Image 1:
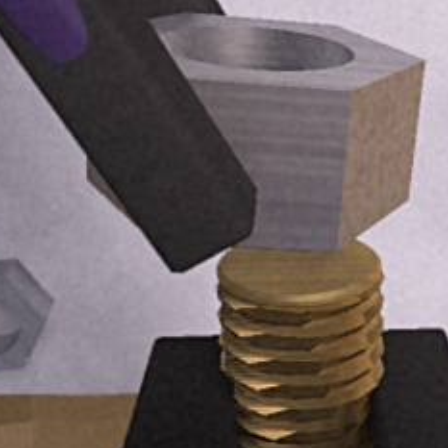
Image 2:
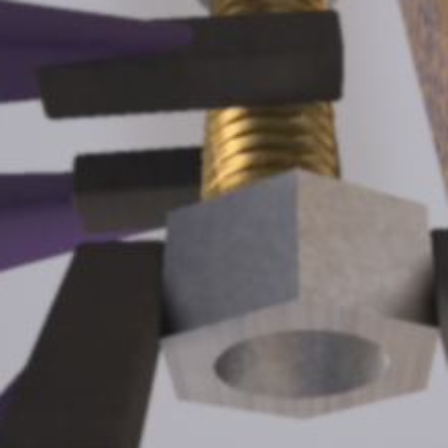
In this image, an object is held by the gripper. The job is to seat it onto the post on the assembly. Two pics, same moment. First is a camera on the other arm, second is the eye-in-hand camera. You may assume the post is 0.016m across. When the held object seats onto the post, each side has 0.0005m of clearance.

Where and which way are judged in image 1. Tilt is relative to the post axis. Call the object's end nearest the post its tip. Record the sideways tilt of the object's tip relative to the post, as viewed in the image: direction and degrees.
Left, 5°
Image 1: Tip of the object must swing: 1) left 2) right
2
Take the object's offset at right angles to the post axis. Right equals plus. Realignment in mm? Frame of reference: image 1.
4.3 mm
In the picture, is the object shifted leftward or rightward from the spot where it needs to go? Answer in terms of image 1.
It's shifted leftward.
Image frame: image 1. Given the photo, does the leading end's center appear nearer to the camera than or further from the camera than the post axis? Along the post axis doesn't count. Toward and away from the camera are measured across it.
Further
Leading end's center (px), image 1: x=250, y=193
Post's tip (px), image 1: x=299, y=260
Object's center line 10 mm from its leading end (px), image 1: x=255, y=87
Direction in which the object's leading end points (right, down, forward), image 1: [-0.10, 0.90, 0.42]
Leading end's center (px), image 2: x=299, y=244
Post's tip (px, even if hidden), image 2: x=271, y=226
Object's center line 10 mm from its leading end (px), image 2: x=301, y=332
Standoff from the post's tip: 5.6 mm
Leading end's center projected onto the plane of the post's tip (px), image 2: x=297, y=201
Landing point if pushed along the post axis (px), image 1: x=253, y=248
